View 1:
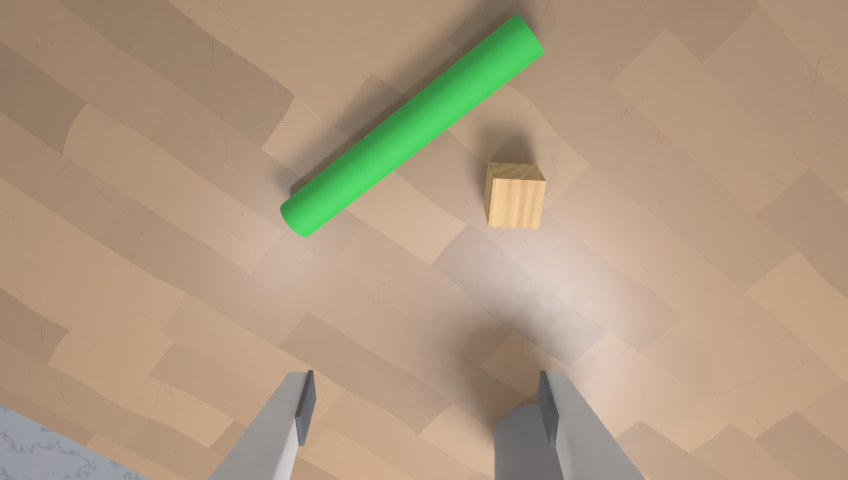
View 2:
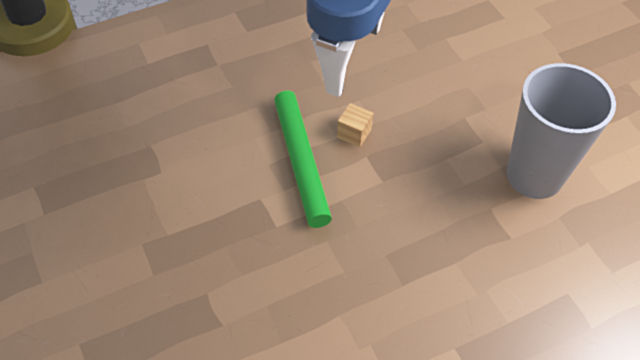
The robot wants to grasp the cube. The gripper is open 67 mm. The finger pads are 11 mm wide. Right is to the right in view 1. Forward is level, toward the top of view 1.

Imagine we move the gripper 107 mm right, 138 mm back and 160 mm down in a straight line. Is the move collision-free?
No.
